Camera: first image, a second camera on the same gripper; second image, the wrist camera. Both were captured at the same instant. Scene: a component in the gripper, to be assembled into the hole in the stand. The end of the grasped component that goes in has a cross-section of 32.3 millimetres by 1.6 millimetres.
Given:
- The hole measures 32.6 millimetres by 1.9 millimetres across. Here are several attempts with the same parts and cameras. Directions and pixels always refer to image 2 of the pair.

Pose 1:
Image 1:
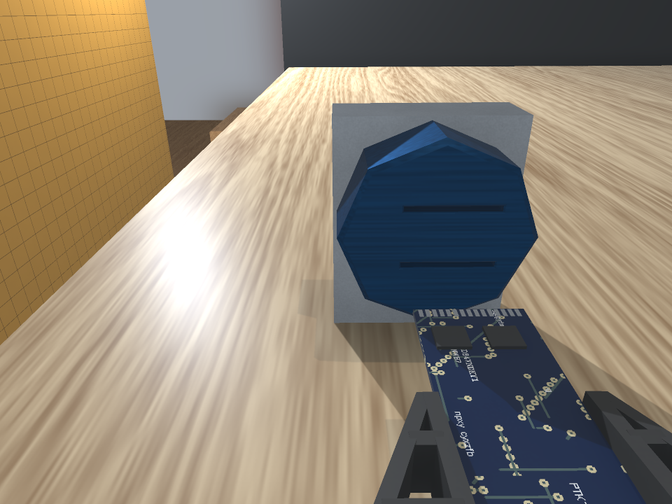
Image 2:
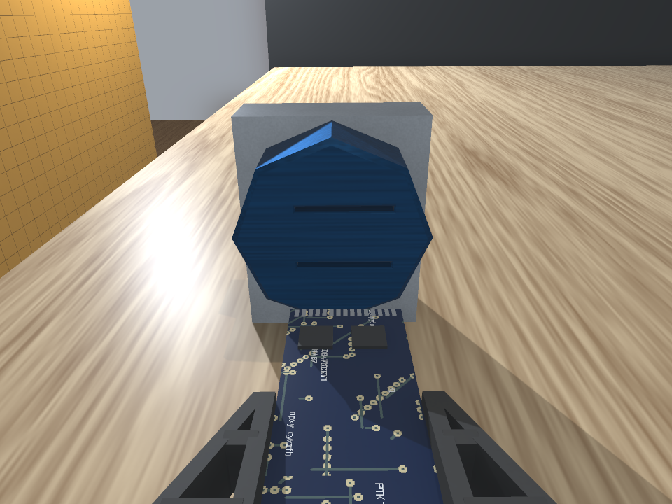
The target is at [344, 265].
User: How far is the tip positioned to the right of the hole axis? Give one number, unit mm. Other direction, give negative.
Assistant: 0
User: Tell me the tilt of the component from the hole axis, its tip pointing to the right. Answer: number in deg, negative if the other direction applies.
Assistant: 0
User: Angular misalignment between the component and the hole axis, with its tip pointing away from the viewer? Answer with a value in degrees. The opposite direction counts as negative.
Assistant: 0
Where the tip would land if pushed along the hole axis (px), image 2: [344, 265]

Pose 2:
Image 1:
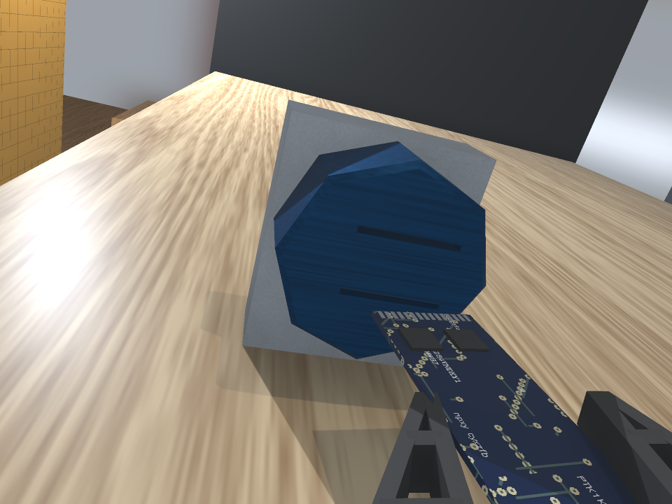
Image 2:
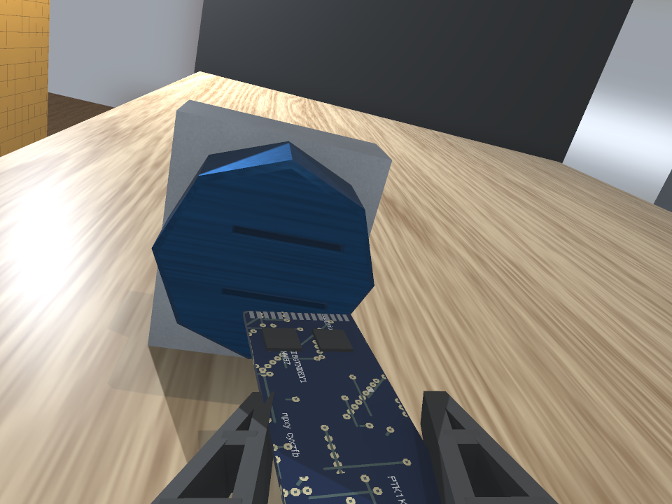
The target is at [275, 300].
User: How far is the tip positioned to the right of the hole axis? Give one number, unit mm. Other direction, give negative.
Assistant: 7
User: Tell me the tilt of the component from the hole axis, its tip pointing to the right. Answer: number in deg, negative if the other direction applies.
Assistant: -9
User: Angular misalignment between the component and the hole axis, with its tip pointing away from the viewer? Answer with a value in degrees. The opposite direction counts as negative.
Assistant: -2
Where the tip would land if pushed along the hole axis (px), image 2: [296, 295]

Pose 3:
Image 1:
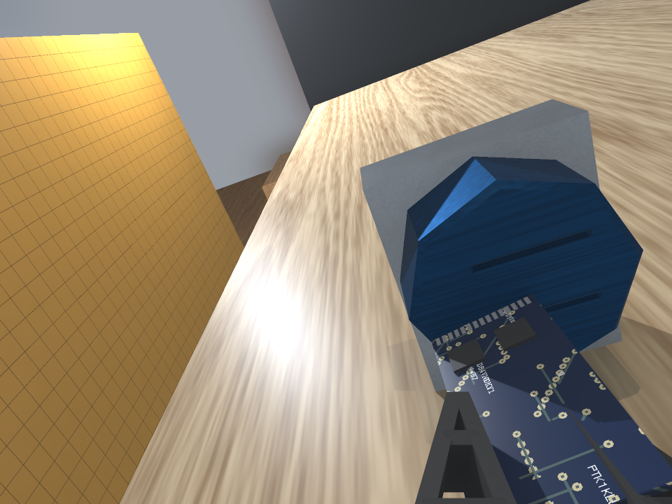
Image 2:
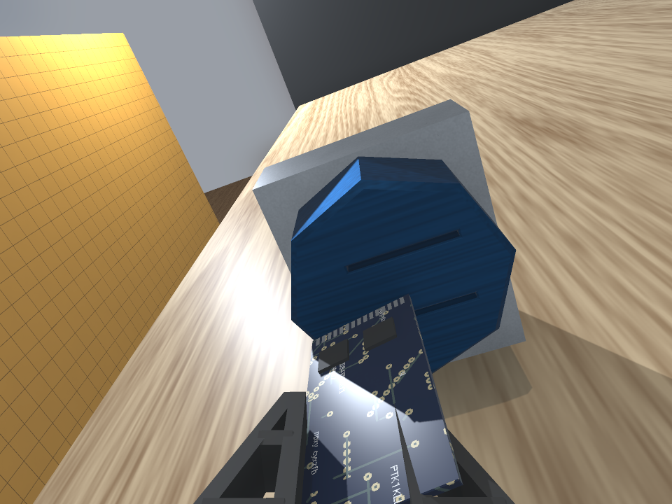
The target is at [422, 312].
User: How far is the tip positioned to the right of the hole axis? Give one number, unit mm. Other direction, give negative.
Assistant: -18
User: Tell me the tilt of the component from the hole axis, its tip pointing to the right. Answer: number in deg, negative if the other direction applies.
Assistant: 0
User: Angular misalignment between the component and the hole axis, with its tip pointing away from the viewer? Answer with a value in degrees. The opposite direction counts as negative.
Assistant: 3
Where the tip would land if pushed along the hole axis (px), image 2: [360, 317]

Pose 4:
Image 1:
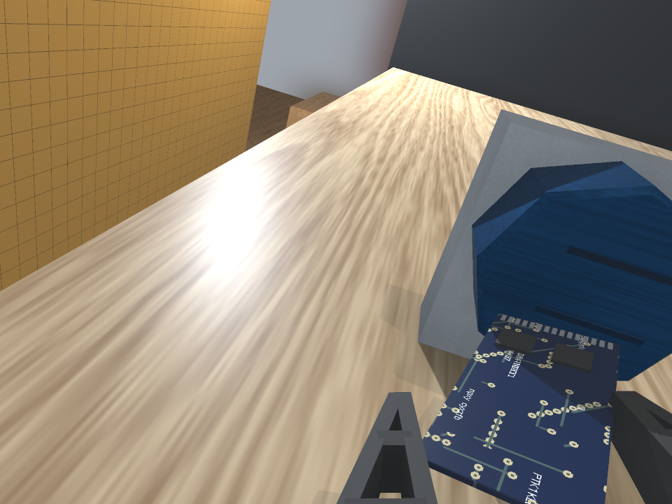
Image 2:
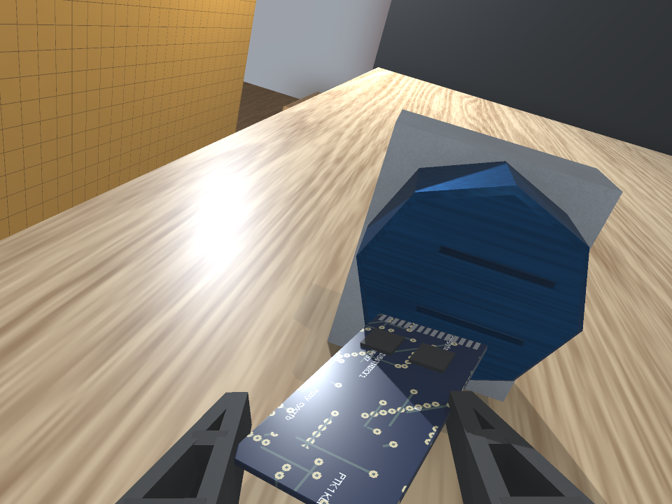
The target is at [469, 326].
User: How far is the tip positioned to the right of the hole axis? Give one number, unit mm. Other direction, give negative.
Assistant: -11
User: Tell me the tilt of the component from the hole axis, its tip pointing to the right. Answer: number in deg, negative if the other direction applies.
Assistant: 19
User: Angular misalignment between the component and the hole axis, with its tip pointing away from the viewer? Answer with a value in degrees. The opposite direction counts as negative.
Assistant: 6
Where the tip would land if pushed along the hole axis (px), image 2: [431, 316]
